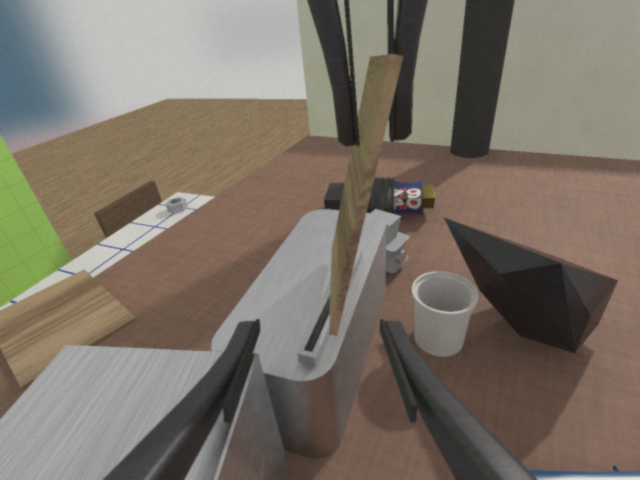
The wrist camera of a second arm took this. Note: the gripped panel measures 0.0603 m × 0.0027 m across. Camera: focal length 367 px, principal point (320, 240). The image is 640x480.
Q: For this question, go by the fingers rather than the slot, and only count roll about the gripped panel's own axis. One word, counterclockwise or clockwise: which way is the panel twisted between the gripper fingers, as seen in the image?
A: counterclockwise
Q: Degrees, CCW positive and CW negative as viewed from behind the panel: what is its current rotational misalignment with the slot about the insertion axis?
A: 17°
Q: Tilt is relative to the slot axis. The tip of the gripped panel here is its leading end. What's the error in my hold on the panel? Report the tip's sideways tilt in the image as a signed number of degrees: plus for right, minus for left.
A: -14°
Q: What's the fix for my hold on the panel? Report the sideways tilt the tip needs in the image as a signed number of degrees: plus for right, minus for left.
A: 14°
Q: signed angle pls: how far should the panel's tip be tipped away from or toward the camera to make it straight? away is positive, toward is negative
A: +6°
